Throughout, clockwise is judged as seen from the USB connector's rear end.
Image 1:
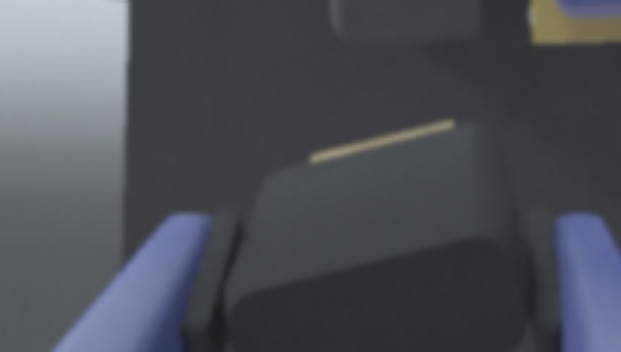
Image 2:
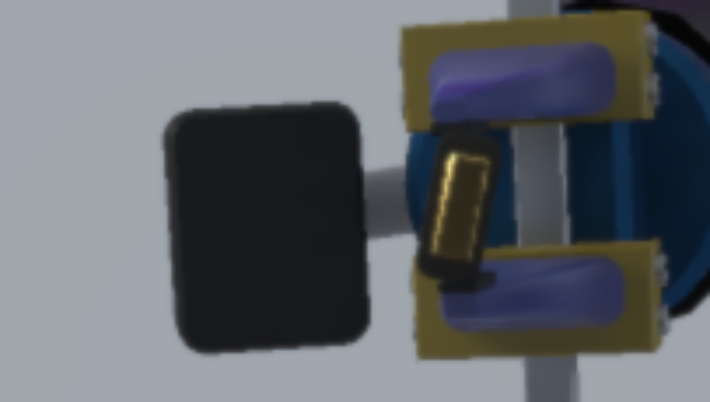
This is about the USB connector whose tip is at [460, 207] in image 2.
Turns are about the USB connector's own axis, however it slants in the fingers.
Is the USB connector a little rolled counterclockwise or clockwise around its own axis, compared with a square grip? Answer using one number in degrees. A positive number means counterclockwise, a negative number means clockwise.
14
